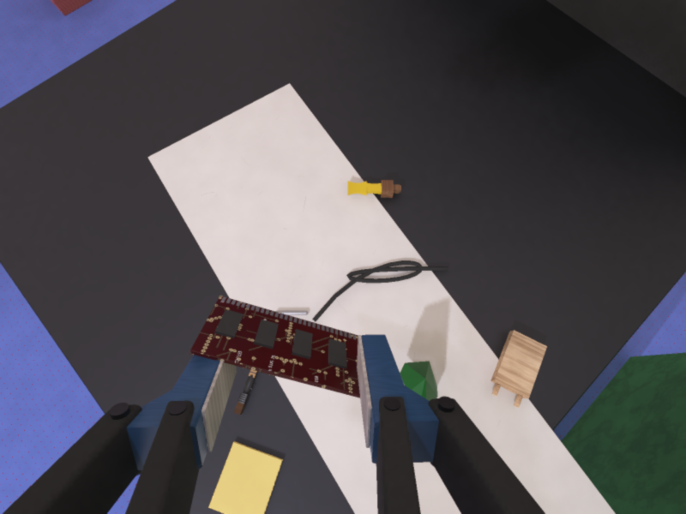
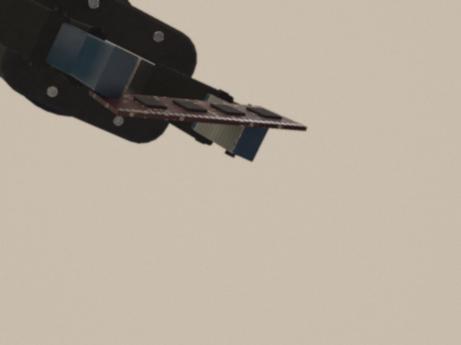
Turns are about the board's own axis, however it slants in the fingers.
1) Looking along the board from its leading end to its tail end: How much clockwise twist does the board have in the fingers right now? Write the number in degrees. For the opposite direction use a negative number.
-19
